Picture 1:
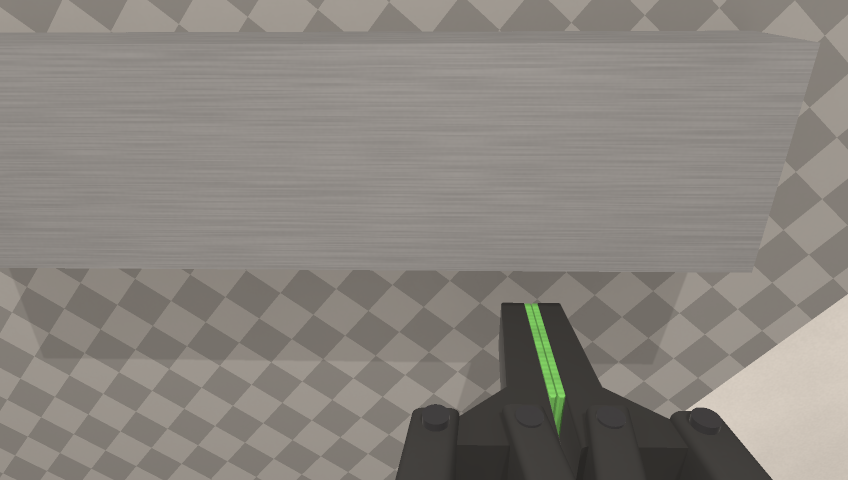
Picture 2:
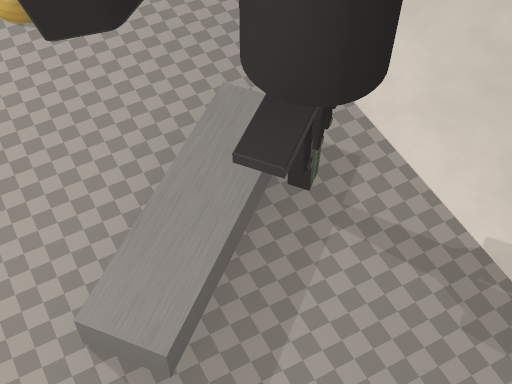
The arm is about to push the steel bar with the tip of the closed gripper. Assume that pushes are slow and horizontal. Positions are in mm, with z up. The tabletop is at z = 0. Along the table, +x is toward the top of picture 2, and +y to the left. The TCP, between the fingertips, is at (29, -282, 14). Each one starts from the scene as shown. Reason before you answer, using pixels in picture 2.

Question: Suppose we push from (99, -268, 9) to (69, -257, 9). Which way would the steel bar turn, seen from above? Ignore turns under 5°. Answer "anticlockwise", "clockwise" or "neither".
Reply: Center of mass: (200, 211)
Path: (274, 87) to (254, 126)
Looking along the push, its line passes 4 mm left of the center of mass.
That leaves almost no lever to turn it.
Answer: neither

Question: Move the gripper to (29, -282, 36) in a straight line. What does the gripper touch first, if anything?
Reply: Path of the gripper's tip: (302, 177) to (305, 148)
Height above the table: 14 mm to 36 mm
Nothing is in the way.
Answer: Nothing

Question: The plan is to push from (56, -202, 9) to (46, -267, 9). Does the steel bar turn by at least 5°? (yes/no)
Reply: Center of mass: (200, 211)
Path: (152, 144) to (272, 158)
Looking along the push, its line passes 42 mm left of the center of mass.
Pushing on the left turns it clockwise.
Answer: yes
